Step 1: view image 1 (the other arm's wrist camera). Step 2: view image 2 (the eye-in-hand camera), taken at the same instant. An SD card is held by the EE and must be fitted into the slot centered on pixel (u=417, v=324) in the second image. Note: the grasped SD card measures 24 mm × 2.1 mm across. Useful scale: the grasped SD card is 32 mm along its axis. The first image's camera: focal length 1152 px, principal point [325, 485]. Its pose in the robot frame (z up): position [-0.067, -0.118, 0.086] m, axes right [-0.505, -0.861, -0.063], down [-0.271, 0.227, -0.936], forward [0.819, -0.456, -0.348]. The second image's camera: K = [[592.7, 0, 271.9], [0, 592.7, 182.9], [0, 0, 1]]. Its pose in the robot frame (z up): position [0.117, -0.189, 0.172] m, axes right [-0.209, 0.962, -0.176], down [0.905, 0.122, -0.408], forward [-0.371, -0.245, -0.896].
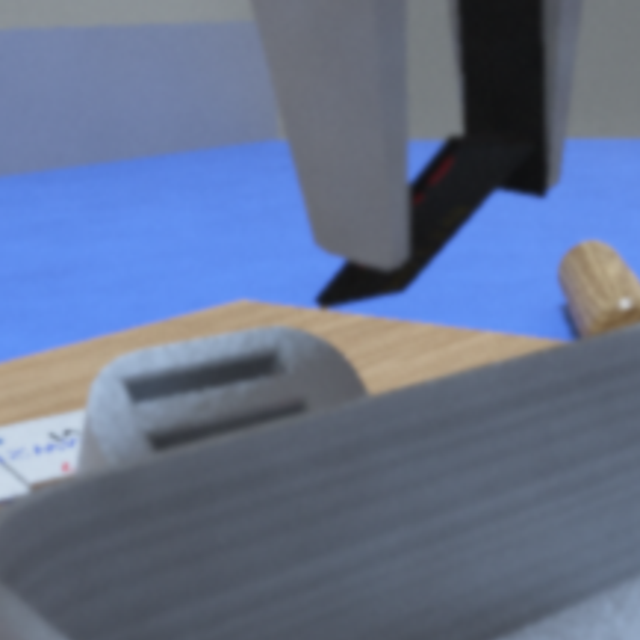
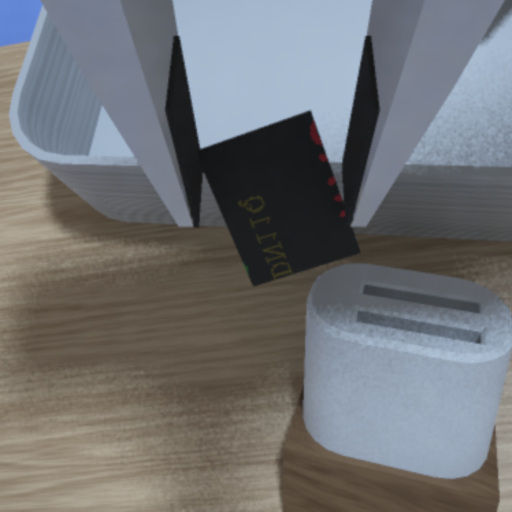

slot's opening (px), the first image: [208, 375]
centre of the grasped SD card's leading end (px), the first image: [360, 296]
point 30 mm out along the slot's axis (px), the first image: [253, 233]
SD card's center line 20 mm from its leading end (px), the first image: [442, 202]
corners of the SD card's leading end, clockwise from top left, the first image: [312, 300], [396, 283], [404, 293], [321, 310]
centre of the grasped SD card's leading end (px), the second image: [306, 268]
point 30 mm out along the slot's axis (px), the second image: [435, 199]
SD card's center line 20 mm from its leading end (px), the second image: [273, 185]
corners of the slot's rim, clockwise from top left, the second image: [358, 307], [481, 329], [482, 342], [355, 319]
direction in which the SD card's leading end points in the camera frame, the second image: [0.35, 0.88, 0.32]
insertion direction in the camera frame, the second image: [0.00, 0.89, 0.45]
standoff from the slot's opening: 10.7 mm
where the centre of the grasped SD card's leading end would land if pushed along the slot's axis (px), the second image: [305, 308]
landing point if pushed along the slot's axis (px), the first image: [341, 340]

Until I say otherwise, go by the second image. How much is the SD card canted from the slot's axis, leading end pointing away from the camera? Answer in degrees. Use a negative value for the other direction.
-2

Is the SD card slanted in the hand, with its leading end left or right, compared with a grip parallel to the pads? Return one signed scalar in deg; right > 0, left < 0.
+20

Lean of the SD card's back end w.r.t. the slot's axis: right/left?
left

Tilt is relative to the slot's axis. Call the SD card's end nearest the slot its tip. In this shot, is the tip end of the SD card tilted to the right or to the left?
It's tilted to the right.

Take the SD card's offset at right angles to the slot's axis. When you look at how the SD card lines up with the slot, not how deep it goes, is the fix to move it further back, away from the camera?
No

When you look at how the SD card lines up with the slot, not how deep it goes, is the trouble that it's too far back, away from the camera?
Yes

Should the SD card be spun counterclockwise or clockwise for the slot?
Clockwise

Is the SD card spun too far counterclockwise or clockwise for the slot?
Counterclockwise

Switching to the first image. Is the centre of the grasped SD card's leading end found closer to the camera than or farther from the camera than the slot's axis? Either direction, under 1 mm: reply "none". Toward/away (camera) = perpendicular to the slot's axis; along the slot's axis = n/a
farther

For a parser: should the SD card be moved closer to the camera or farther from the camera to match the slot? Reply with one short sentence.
It should be moved closer to the camera.
